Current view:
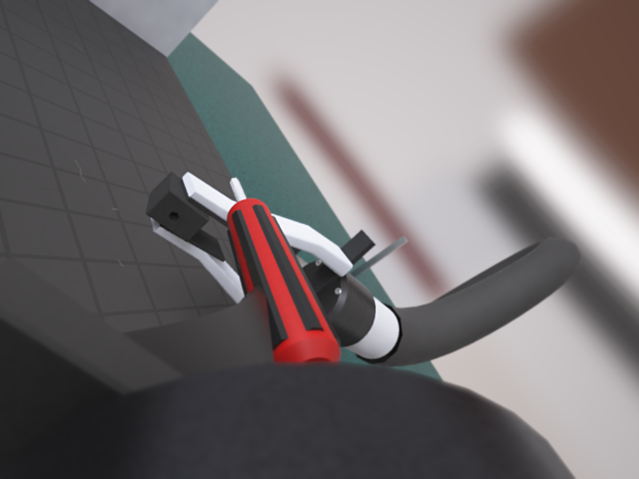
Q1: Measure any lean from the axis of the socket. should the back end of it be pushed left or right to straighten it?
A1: left
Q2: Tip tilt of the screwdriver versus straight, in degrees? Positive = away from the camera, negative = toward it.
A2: -2.6°
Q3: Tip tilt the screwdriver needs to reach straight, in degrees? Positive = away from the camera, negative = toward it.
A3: +2.6°
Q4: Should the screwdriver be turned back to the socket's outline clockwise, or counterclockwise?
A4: clockwise
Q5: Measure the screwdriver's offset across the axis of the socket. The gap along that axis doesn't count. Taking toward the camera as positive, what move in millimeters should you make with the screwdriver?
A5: -15 mm
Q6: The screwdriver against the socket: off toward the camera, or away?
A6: toward the camera
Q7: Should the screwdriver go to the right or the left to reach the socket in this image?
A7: The left
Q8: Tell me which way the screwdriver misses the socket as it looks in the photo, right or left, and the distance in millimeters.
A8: Right, 29 millimeters
